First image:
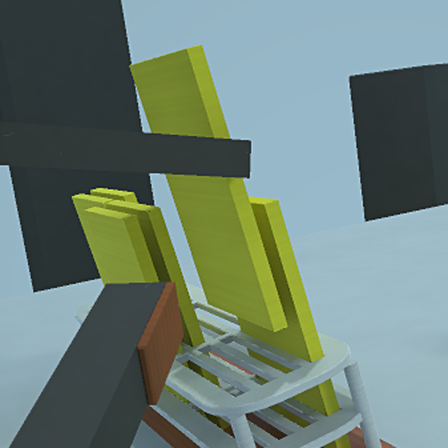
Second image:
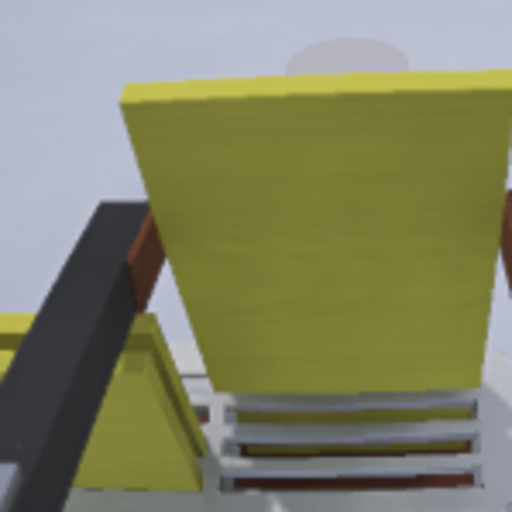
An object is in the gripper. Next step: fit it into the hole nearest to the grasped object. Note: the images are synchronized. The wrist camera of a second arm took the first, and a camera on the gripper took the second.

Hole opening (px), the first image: [256, 352]
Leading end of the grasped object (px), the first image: [244, 314]
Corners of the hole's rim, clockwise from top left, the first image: [218, 339], [231, 334], [300, 366], [286, 373]
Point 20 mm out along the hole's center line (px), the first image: [239, 299]
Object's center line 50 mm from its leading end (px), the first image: [200, 175]
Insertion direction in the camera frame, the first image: [0.25, 0.92, 0.30]
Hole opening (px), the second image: [349, 413]
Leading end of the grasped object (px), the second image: [346, 384]
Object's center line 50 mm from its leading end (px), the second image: [331, 246]
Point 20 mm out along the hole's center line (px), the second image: [344, 371]
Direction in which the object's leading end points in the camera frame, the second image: [0.03, 0.66, 0.75]
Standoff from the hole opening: 14.1 mm
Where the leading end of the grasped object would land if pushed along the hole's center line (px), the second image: [349, 413]
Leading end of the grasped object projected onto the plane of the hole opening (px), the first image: [256, 352]
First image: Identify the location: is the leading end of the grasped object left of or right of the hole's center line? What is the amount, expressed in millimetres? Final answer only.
Right, 0.1 mm
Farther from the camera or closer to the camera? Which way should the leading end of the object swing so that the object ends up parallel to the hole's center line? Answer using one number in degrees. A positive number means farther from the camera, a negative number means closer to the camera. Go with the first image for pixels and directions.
0
